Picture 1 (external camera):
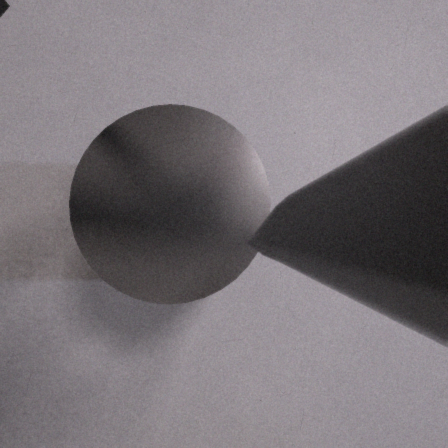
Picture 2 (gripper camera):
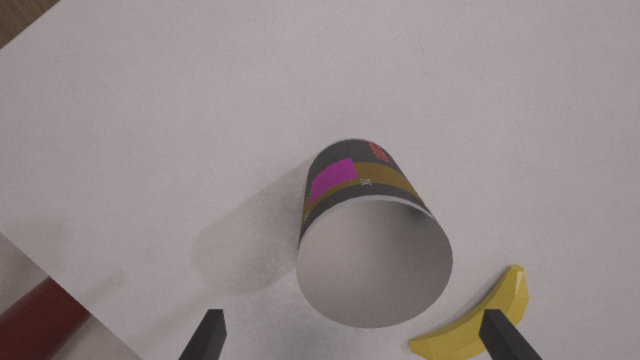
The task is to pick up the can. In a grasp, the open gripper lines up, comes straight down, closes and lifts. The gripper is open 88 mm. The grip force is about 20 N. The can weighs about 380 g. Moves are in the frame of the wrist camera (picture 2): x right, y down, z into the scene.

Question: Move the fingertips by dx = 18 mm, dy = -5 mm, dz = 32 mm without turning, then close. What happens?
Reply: The fingers miss it, and close on air.
